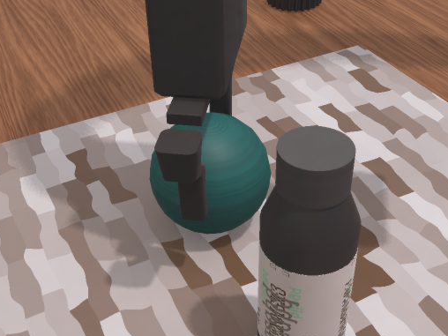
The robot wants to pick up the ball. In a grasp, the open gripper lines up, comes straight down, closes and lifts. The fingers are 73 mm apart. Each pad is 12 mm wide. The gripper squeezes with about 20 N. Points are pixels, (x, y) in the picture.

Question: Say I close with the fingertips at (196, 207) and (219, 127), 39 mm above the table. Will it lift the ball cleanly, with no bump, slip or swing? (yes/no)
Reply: yes
